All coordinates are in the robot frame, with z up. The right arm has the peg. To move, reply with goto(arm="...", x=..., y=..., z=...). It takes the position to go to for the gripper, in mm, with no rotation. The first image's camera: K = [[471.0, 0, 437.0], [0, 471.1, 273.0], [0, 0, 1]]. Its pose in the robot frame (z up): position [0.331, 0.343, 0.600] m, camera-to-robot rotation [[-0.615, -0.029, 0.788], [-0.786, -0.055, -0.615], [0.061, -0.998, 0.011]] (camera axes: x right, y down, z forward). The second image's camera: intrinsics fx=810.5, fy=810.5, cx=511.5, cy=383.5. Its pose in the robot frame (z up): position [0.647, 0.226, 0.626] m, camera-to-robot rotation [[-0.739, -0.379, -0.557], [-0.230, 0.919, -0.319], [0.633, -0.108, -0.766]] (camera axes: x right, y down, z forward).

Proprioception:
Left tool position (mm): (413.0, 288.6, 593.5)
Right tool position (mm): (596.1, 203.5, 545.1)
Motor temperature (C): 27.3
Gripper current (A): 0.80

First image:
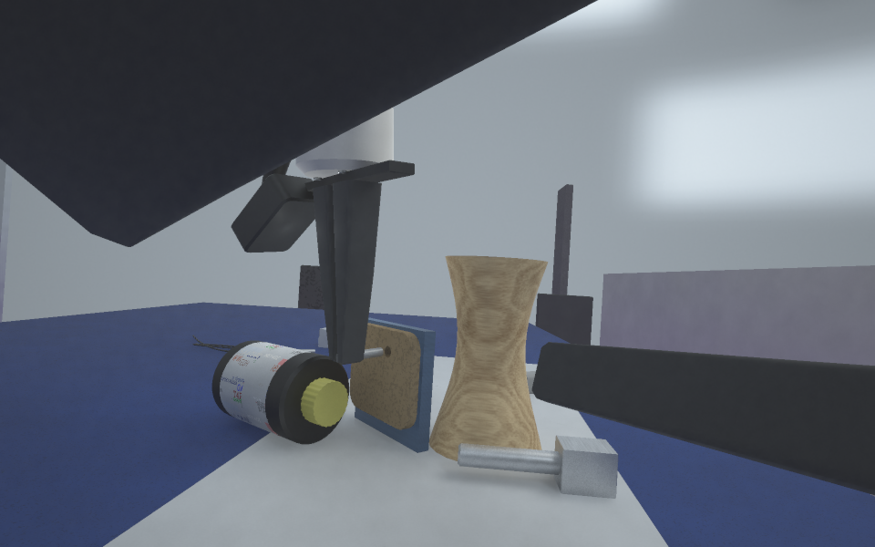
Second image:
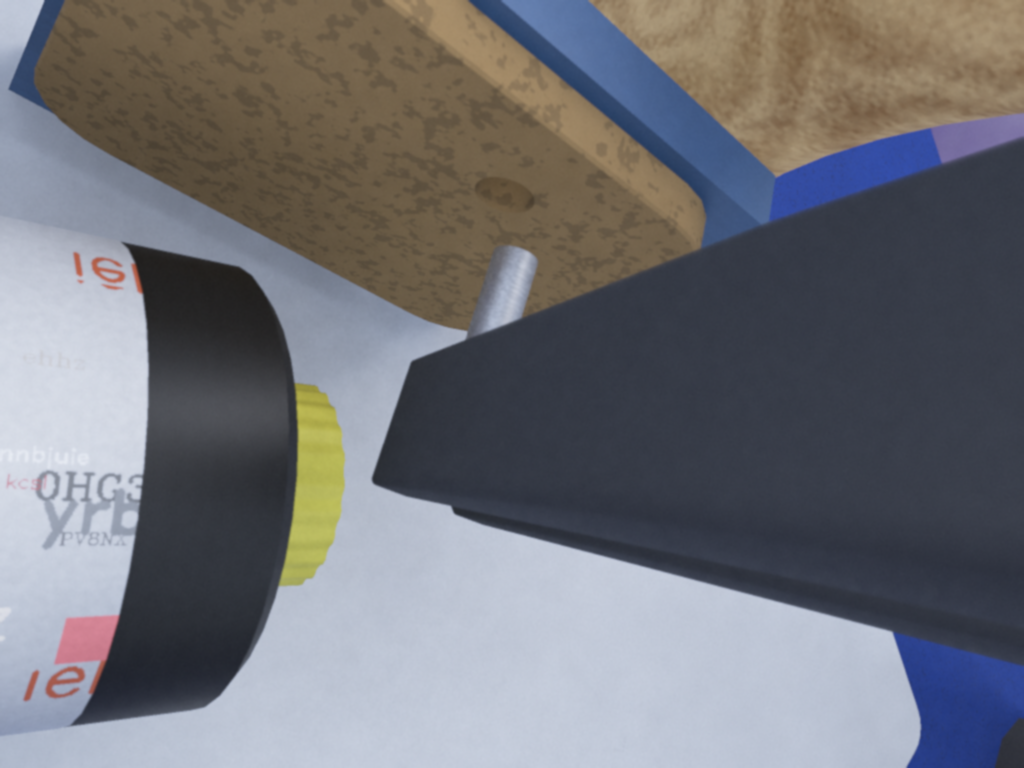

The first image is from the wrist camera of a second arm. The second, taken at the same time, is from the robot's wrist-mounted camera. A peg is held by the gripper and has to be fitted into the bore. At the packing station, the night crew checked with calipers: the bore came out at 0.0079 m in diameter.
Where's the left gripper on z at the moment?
593.5 mm
